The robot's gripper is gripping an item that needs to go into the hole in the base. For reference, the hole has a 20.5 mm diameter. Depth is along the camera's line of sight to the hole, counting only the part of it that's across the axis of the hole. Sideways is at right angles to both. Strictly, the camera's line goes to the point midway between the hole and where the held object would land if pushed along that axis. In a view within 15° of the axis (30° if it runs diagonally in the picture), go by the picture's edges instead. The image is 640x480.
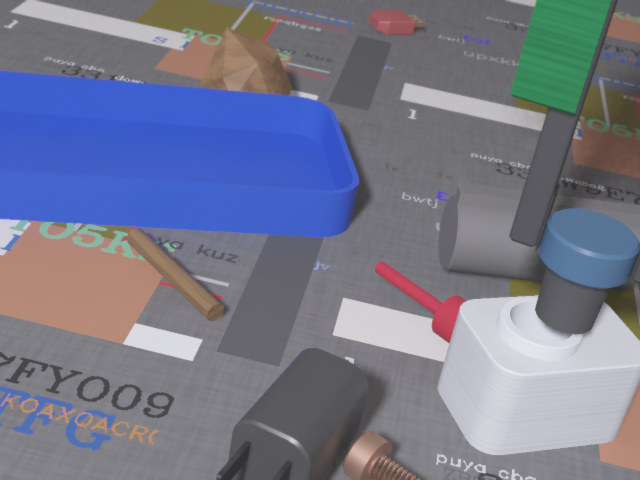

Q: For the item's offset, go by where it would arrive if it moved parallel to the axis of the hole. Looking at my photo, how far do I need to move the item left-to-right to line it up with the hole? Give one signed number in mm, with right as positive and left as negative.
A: -5.9 mm
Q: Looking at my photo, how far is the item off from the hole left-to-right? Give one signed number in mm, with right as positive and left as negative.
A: +5.9 mm
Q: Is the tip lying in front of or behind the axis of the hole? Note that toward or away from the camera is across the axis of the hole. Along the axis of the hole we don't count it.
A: behind
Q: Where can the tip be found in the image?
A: [564, 316]
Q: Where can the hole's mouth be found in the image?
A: [541, 321]
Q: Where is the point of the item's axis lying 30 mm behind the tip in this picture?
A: [592, 236]
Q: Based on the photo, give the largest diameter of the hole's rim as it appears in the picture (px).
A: 66 px
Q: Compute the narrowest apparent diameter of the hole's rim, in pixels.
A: 35 px
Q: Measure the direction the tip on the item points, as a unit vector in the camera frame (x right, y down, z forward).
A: [-0.16, 0.84, 0.52]
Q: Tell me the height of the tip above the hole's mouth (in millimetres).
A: 2.8 mm
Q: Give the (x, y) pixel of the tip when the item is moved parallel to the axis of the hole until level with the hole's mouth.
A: [561, 323]
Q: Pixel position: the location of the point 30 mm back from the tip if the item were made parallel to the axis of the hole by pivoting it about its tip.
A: [592, 236]
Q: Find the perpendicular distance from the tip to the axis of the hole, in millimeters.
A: 6.6 mm
